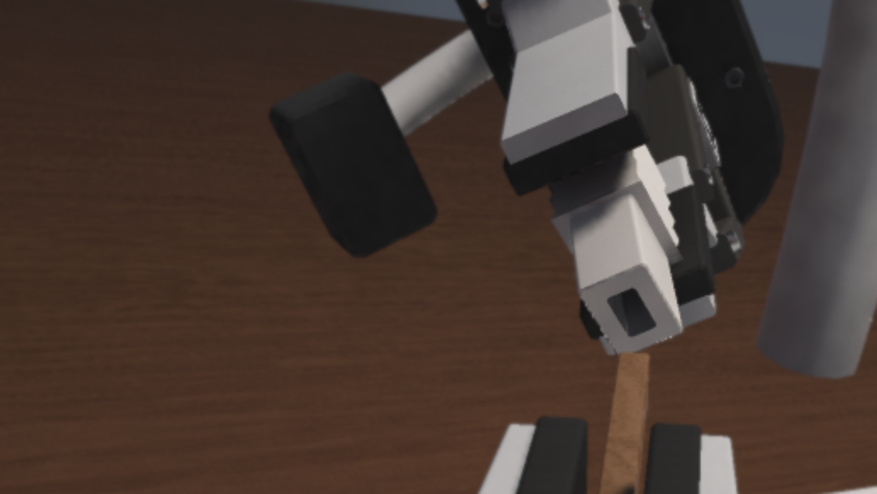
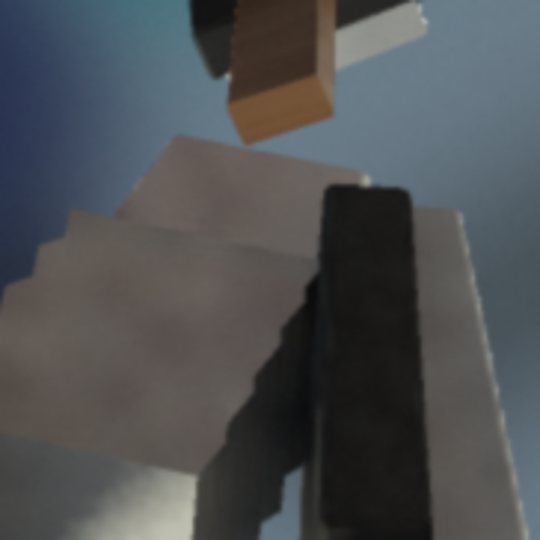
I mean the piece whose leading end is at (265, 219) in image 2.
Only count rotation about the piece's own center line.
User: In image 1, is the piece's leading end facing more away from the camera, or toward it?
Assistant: Toward
